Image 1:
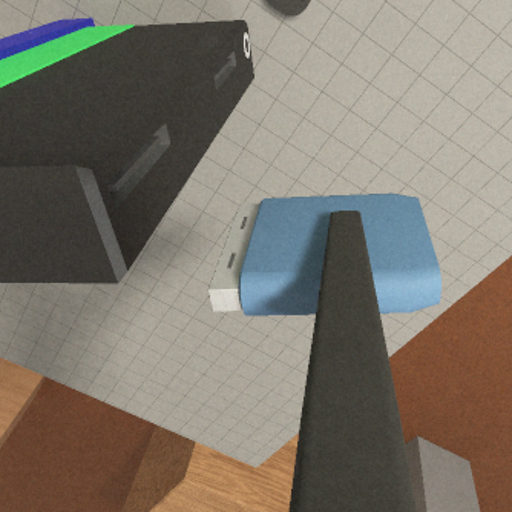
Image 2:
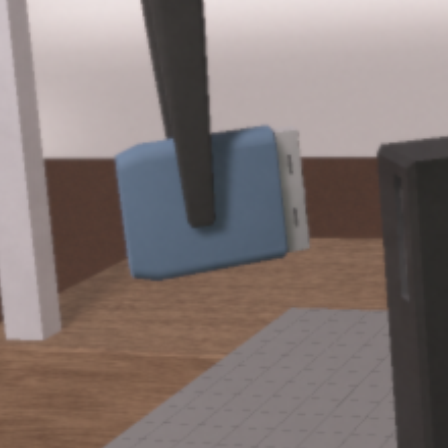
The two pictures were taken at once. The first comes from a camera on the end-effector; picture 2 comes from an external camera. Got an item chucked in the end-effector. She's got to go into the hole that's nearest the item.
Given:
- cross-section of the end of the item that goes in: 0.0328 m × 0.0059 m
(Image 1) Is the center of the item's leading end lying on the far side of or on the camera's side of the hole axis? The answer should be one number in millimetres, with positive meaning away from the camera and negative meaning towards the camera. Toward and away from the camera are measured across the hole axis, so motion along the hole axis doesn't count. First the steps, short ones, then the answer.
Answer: Image 1: leading end at [227, 251], hole at [143, 160]
Image 2: leading end at [301, 187], hole at [401, 237]
Let g be the gap along the axis, d the offset away from image 1's camera, and s the offset downward in image 1
s ≈ 21.8 mm
In image 1 it looks 17.4 mm out along the axis: 0.89 g + 0.44 d - 0.05 s = 17.4
In image 2 it looks -17.3 mm across the axis (down is positive): 0.68 d - 0.73 s = -17.3
Solving: g = 21.8 mm, d = -2.0 mm
Answer: -2.0

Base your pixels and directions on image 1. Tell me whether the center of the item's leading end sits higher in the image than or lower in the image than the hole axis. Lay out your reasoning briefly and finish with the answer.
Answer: Leading end at [227, 251], hole at [143, 160]
Gap along the axis ≈ 21.6 mm
Pushed straight in, it lands at [139, 251]
Its miss has a component of 90.4 px down in the image
Scale that way ≈ 4.14 px/mm
Offset = 90.4 / 4.14 = 21.8 mm
Answer: lower
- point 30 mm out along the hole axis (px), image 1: [263, 158]
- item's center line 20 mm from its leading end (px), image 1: [312, 248]
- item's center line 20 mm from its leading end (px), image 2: [226, 199]
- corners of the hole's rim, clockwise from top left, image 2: [393, 173], [401, 177], [409, 302], [401, 296]
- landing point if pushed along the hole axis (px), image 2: [378, 176]

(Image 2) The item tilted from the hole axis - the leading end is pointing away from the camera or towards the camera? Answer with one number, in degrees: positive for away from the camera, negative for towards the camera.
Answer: 0
